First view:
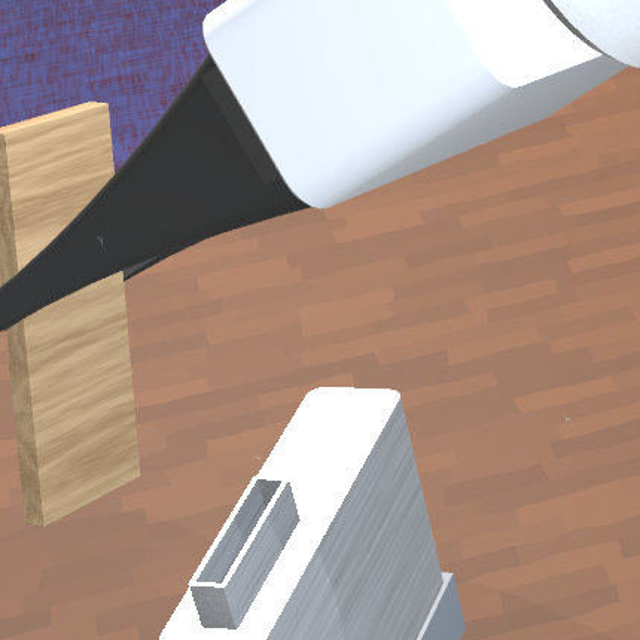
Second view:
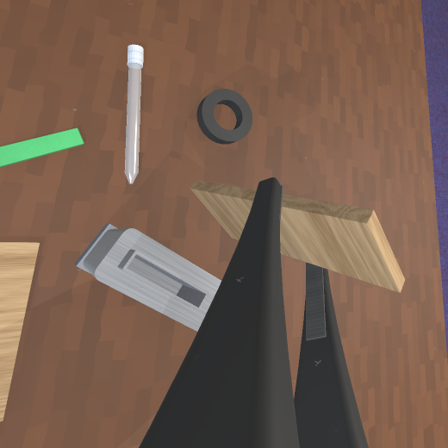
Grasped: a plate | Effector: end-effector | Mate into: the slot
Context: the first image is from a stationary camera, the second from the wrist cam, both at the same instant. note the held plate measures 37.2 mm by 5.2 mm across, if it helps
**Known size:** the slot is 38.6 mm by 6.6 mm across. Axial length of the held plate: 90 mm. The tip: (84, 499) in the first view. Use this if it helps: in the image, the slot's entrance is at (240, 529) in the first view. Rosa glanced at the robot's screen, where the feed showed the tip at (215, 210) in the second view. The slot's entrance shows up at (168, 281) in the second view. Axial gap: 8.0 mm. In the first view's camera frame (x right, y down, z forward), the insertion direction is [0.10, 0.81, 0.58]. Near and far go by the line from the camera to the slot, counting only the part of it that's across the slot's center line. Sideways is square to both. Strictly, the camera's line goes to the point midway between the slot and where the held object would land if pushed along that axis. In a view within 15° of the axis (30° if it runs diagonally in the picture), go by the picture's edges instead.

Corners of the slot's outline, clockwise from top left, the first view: (257, 479), (283, 480), (221, 583), (194, 581)
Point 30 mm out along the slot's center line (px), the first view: (209, 425)
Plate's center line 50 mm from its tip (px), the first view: (64, 292)
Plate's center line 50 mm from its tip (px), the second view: (292, 230)
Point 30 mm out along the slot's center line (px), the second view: (190, 291)
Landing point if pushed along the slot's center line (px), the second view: (209, 211)
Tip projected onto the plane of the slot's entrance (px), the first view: (93, 526)

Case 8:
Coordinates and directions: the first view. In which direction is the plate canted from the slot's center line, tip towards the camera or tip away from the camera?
Towards

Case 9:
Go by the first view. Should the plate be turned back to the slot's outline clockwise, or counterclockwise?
counterclockwise

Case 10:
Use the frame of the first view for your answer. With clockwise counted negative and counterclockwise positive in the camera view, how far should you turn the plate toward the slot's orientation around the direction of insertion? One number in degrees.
+8.5°

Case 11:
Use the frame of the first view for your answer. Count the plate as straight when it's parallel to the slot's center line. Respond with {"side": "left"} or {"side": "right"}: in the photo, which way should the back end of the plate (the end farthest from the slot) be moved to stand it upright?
{"side": "left"}

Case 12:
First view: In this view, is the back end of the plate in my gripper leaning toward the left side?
No

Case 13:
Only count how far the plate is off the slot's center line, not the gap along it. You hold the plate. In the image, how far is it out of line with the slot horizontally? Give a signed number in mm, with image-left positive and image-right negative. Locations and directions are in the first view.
+32 mm

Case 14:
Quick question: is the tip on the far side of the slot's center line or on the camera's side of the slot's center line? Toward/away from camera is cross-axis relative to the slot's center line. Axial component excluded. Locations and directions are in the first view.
Far side

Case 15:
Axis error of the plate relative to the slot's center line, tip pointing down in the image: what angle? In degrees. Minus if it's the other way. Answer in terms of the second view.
-9.2

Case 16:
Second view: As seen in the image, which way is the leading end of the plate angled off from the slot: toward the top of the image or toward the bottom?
top

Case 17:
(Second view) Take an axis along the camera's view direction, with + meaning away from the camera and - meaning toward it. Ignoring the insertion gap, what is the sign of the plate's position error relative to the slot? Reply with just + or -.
+

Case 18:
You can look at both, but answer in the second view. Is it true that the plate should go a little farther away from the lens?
No
